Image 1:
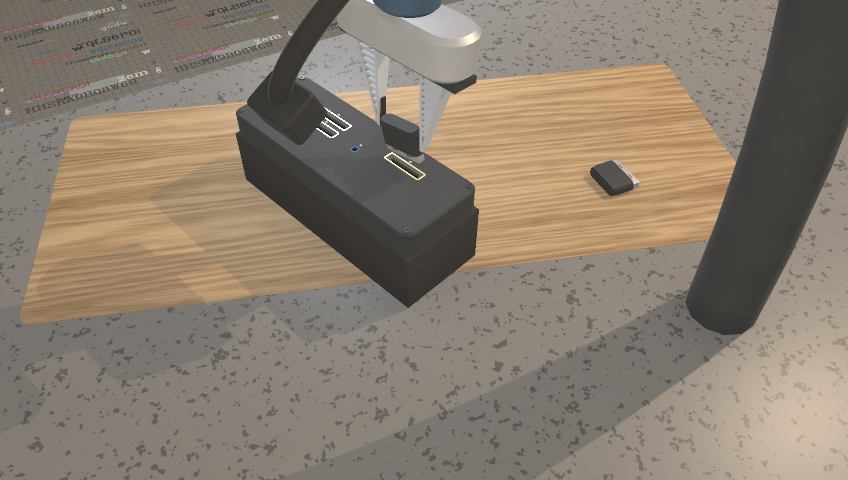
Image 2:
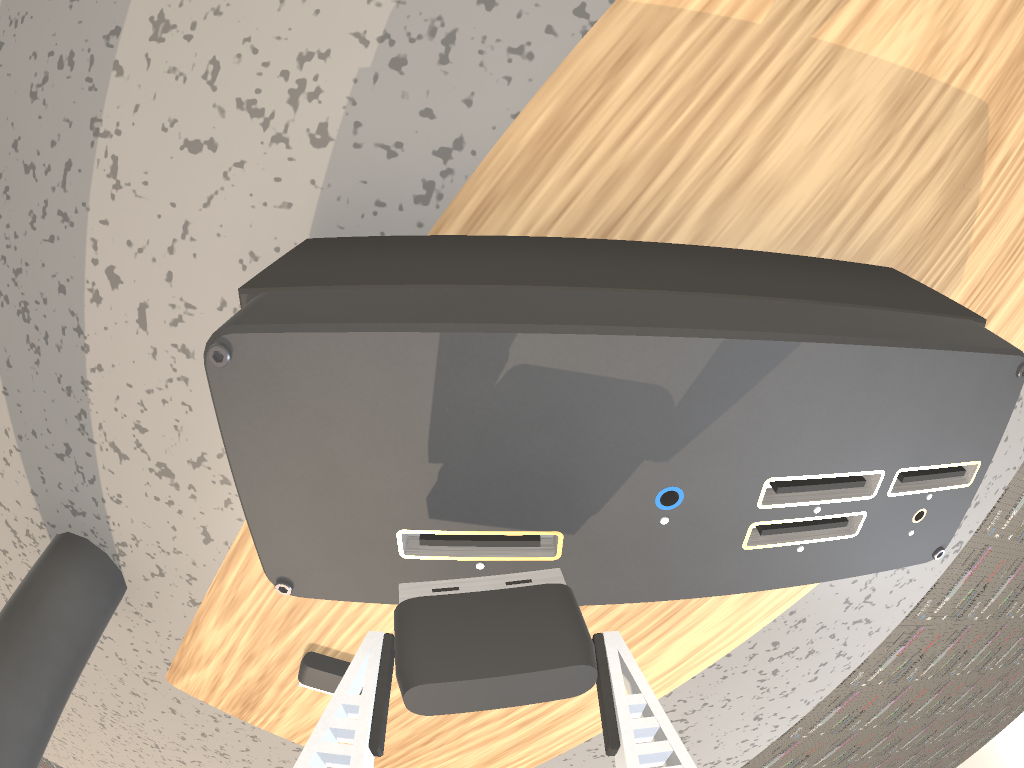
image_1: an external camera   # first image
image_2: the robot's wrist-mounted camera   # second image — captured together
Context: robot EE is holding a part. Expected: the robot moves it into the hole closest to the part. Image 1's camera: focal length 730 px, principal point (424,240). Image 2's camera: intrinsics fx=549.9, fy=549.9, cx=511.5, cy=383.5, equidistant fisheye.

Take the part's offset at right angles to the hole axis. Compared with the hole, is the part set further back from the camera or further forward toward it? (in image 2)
Further back
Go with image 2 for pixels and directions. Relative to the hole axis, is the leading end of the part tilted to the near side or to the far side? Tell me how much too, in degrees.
4° to the far side
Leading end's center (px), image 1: (405,153)
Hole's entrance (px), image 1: (404,166)
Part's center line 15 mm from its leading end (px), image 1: (402,137)
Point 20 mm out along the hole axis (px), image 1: (404,145)
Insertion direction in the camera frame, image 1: [-0.01, 0.68, 0.73]
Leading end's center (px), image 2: (480,586)
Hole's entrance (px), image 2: (479,546)
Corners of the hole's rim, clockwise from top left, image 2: (401,533), (558,534), (556,556), (403,555)
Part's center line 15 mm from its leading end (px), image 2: (491,638)
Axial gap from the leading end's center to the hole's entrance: 10.9 mm
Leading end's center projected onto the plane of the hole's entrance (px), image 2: (481,551)
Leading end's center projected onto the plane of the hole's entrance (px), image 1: (405,164)
